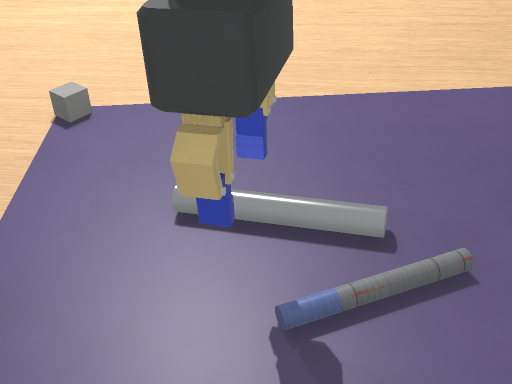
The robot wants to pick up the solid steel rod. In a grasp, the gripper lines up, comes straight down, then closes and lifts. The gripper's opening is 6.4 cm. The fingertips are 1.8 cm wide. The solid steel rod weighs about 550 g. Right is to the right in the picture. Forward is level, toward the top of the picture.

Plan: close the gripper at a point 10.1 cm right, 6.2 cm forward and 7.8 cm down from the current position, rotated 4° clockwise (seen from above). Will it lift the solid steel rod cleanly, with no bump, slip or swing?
No
